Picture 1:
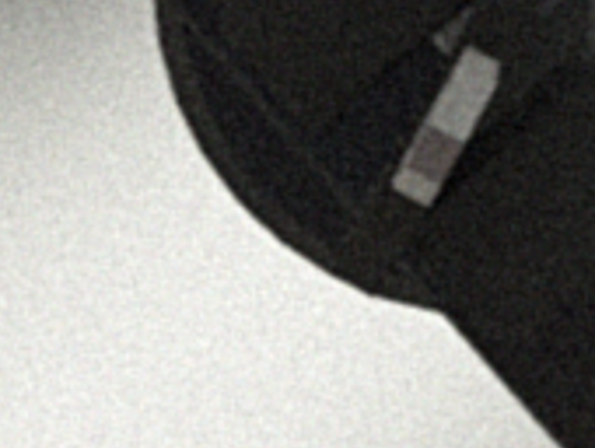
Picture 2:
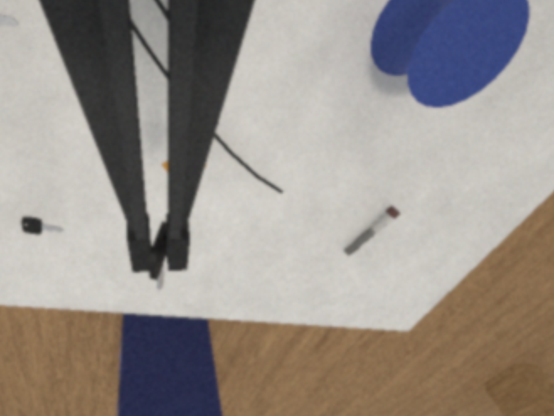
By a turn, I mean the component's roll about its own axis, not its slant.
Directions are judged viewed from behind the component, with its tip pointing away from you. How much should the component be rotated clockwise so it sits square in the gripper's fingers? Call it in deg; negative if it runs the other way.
-20

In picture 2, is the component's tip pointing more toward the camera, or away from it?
away

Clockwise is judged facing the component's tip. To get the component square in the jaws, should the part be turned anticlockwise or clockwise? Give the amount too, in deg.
20° clockwise

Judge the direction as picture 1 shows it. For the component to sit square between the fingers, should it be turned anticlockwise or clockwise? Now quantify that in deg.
20° clockwise
